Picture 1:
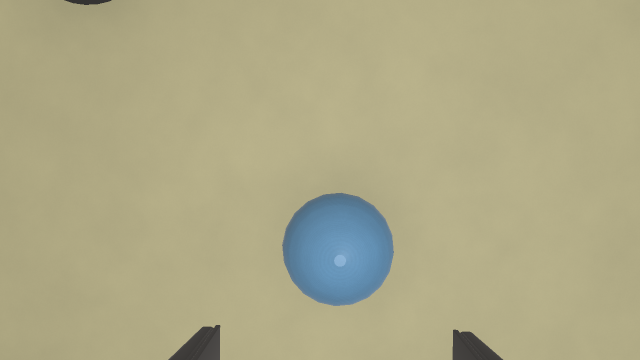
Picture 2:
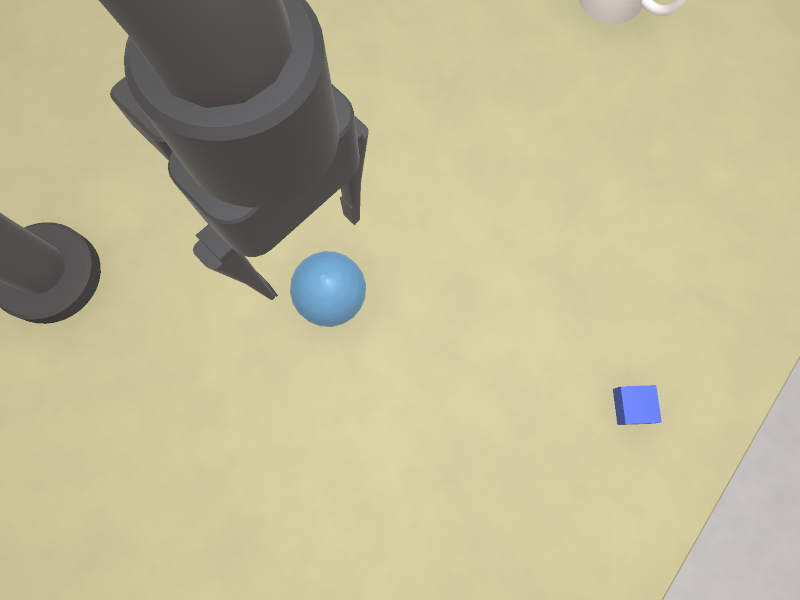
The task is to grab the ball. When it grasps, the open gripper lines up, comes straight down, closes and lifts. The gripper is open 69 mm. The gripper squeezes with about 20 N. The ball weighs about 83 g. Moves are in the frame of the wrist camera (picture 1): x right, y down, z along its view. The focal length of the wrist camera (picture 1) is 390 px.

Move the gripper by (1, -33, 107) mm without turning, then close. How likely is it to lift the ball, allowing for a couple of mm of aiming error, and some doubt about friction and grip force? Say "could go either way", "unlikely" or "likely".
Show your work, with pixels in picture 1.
Open fingertips: (270, 207) and (391, 209)
Their height above the table: 36 mm
Way in: clear.
The fingers overlap it by 22 mm from their tips.
They meet a corner or a slope.
That's too steep for friction to hold.
Answer: unlikely
